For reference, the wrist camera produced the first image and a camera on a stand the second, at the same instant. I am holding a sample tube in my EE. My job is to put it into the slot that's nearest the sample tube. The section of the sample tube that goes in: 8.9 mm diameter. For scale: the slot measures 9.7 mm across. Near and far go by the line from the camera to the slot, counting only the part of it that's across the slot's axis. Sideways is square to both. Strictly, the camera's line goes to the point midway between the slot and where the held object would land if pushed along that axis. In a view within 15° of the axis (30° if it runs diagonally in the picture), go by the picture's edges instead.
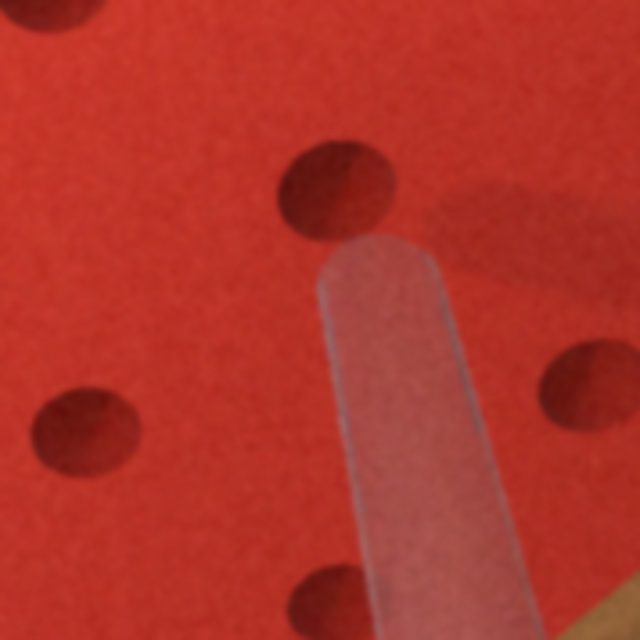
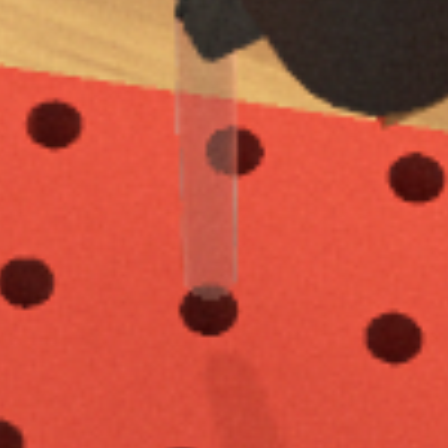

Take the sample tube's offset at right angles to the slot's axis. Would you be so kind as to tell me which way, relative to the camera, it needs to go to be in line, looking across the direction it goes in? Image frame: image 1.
Toward the camera
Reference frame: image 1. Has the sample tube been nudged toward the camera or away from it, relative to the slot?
Away from it
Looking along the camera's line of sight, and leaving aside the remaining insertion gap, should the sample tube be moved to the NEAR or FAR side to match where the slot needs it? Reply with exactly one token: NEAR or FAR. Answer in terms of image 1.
NEAR
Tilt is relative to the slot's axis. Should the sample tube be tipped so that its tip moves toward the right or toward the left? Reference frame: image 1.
Its tip should move toward the left.
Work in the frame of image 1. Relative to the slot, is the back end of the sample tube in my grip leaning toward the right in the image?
No
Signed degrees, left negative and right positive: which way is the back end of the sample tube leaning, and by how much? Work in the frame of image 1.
-8°
